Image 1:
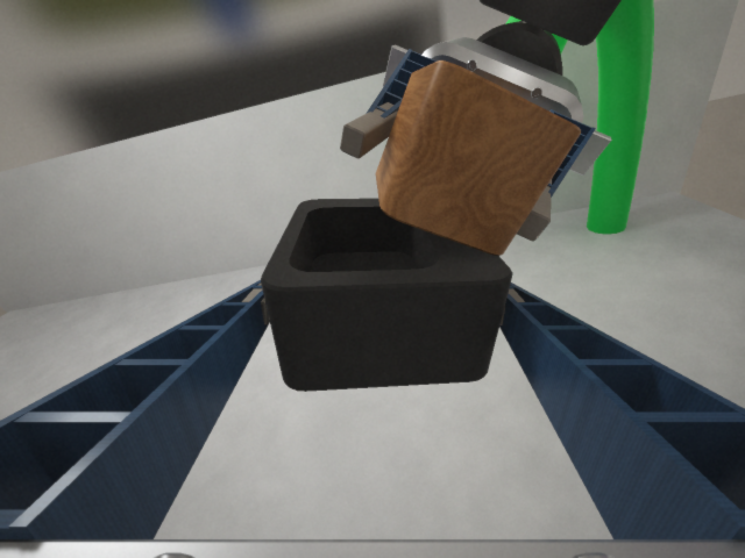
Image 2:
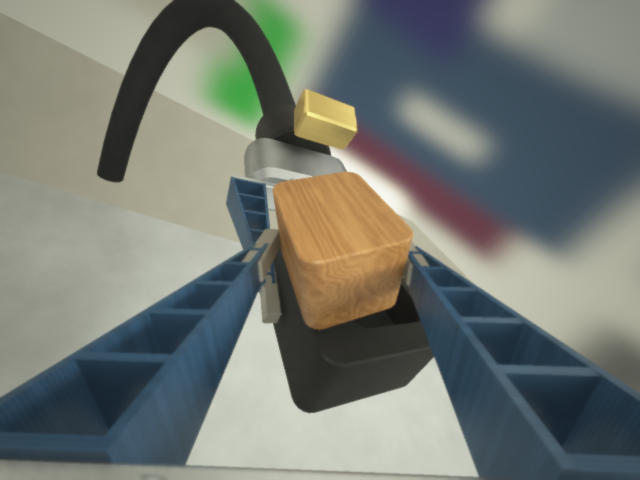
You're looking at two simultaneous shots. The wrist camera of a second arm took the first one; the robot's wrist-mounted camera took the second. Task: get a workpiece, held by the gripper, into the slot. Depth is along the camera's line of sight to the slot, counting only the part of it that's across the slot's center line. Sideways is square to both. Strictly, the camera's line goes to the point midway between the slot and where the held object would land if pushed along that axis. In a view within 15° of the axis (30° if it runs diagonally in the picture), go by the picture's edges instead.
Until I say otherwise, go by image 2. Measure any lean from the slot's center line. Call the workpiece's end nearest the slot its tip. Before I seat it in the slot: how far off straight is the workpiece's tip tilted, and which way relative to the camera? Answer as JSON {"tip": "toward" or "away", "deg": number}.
{"tip": "away", "deg": 14}

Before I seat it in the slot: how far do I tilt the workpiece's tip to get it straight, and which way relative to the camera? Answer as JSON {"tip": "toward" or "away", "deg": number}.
{"tip": "toward", "deg": 14}

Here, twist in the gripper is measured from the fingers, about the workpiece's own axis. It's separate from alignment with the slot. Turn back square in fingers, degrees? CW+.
+21°

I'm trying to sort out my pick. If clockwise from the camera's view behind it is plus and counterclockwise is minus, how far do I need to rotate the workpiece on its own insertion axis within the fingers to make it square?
21°

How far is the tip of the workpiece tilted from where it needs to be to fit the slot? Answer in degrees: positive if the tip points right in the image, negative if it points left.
+15°

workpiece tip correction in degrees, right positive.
-15

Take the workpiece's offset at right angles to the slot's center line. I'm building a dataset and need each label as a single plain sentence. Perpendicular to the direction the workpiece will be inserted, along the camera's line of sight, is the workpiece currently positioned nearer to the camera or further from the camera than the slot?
It is positioned nearer to the camera.

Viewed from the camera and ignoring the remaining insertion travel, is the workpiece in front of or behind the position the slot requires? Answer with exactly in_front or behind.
in_front

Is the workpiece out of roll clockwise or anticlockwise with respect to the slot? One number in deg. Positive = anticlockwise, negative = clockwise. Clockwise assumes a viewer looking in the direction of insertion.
-2

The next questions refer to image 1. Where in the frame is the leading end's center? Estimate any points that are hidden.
(430, 209)

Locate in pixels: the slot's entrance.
(363, 231)

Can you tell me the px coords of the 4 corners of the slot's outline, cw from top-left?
(309, 207), (412, 206), (445, 268), (283, 273)

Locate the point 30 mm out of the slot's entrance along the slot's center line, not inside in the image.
(360, 134)

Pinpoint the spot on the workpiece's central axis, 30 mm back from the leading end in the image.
(474, 115)

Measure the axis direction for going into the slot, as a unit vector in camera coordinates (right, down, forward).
[-0.01, 0.86, 0.51]

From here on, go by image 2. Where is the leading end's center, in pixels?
(333, 272)

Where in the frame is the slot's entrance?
(366, 279)

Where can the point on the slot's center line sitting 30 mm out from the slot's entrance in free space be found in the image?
(393, 232)

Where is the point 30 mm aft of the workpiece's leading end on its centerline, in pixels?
(334, 217)

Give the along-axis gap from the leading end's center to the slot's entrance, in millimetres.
6.9 mm

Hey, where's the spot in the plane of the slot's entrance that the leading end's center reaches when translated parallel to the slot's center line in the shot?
(328, 283)

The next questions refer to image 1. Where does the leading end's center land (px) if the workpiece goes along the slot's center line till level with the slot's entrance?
(428, 228)
